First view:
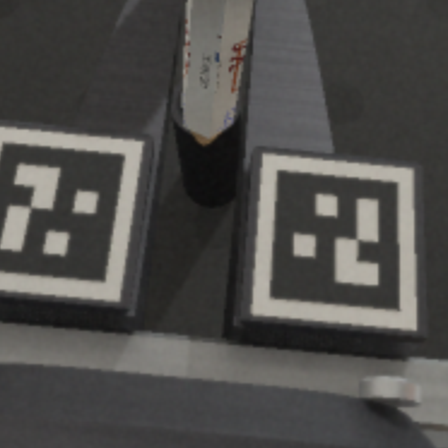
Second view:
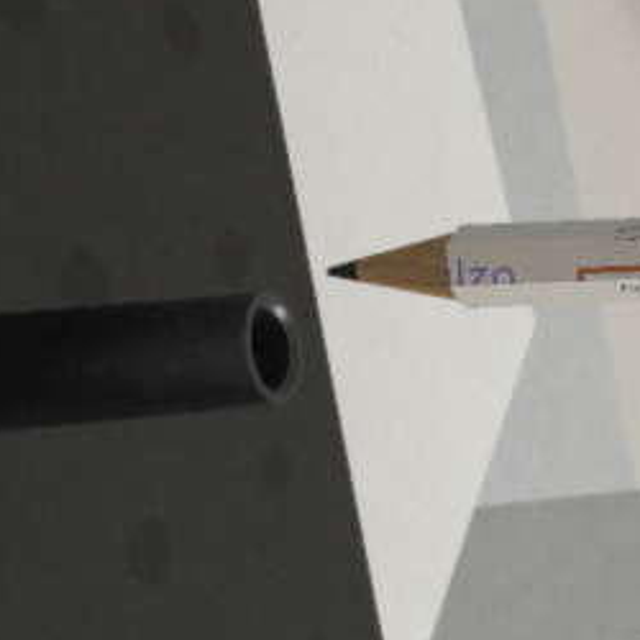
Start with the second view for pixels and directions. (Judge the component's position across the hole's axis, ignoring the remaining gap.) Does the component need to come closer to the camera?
No.
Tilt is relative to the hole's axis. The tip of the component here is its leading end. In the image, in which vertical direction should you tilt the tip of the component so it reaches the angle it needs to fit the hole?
Down
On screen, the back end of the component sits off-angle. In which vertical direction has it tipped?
Down
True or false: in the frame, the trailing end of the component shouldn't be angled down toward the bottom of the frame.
True
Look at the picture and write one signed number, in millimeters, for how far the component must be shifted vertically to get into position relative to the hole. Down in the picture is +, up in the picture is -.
+9 mm
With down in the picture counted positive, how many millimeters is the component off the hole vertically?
-9 mm
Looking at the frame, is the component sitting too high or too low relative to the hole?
Too high
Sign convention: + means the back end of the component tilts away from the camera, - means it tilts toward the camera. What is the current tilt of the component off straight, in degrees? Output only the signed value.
-4
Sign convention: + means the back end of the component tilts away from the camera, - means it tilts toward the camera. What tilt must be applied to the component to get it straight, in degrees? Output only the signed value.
+4
